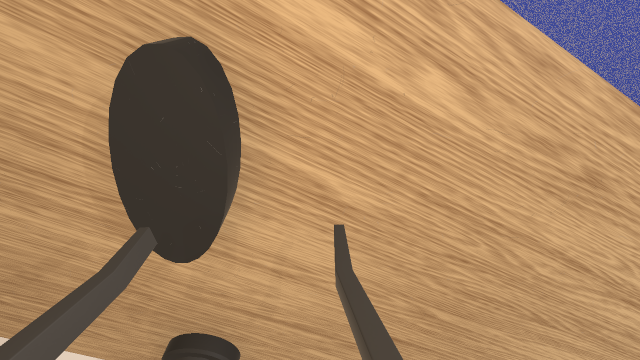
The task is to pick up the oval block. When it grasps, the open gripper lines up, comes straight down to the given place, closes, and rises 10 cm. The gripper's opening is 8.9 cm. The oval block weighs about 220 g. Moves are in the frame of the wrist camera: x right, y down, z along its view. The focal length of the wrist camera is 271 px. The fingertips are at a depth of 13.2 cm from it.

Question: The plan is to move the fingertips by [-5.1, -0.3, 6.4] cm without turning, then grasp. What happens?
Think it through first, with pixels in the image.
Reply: Open fingertips: [136, 212] and [257, 210]
Their height above the table: 1.6 cm
Way in: clear.
The fingers overlap it by 1.4 cm from their tips.
Width at the pads: 6.1 cm
Once gripped, the pads press on it about 15° from head-on.
Weight: about 220 g
Center of mass: [182, 168], 3.8 cm horizontally from the middle of where it's gripped
The pads can hold that.
Answer: It's held firmly, and lifts cleanly.

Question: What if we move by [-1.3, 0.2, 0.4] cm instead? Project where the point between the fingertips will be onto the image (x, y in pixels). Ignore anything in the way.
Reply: [218, 237]

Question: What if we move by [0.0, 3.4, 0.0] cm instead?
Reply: [242, 304]

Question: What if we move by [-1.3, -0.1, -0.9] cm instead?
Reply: [208, 235]

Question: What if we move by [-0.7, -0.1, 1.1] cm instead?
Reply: [235, 228]
